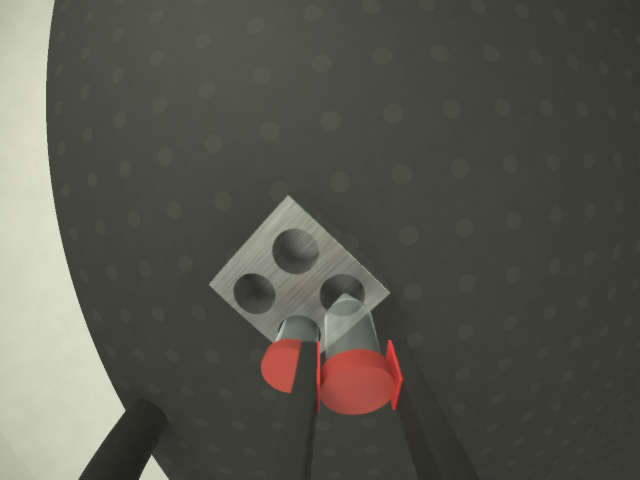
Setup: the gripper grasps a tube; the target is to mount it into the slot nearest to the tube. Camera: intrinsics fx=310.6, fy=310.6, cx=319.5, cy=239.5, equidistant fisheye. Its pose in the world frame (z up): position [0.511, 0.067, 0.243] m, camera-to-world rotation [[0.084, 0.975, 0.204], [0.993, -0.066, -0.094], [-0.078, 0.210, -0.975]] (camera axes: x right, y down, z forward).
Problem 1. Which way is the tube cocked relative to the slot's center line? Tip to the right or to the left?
left
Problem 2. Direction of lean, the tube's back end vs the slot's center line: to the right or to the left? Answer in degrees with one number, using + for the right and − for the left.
4
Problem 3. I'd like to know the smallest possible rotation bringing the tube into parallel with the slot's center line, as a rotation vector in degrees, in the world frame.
[4, -9, 0]
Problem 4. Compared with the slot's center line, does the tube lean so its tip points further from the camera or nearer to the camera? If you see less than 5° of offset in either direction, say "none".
nearer
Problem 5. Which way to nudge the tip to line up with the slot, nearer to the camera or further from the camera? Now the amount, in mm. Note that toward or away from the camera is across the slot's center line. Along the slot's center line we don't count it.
nearer, 0.1 mm
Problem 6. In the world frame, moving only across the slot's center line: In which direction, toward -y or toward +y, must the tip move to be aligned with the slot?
-y
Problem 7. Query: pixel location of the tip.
(345,298)
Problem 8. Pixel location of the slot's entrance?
(342,295)
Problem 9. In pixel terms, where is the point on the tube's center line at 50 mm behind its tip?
(351,344)
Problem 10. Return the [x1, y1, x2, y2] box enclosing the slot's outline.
[319, 274, 365, 316]
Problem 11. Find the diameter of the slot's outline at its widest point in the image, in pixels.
46 px
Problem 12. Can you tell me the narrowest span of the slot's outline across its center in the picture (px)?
42 px
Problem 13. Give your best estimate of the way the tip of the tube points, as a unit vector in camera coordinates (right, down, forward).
[0.00, -0.35, 0.94]
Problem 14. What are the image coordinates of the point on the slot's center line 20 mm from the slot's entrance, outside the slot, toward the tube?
(341,307)
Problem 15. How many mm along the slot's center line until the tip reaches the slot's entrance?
3.7 mm
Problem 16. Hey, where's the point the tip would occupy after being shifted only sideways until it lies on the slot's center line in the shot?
(342,297)
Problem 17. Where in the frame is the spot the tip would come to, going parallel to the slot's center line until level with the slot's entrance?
(345,295)
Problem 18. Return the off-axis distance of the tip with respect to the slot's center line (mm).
2.0 mm
